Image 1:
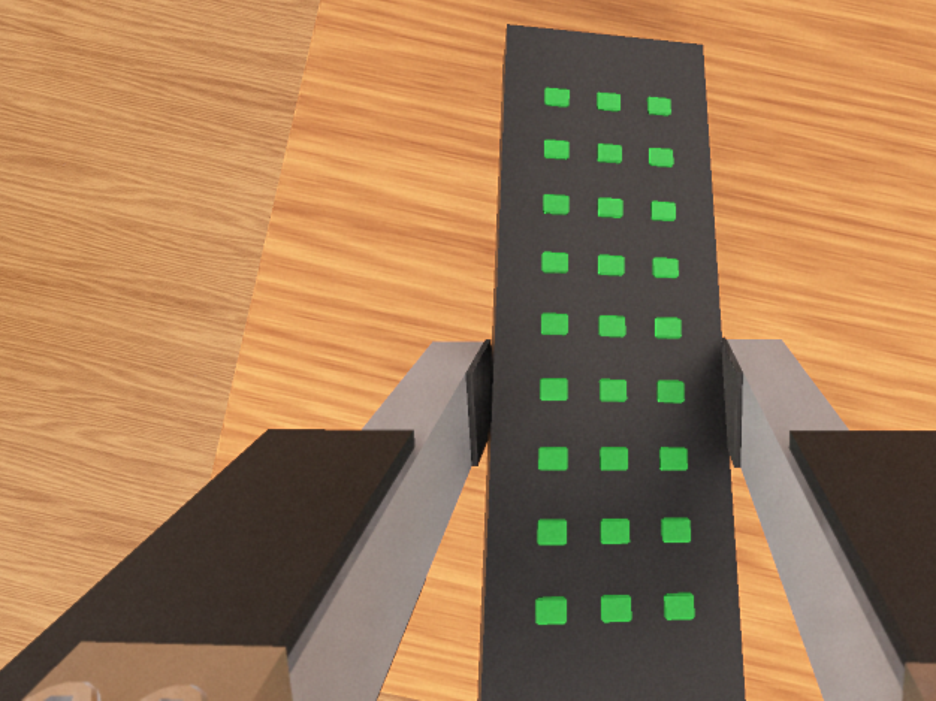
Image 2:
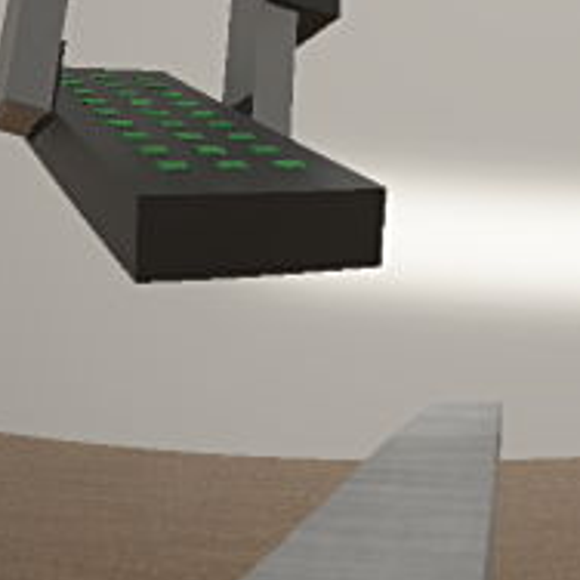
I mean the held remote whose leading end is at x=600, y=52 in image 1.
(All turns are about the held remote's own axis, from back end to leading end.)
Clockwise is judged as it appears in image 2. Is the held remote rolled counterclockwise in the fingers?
yes
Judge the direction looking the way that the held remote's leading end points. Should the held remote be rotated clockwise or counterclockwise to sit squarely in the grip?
counterclockwise
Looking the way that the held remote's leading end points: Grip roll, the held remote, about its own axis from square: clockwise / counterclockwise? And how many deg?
13° clockwise
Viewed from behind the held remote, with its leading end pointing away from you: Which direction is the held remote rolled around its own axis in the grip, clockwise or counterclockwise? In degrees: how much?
13° clockwise
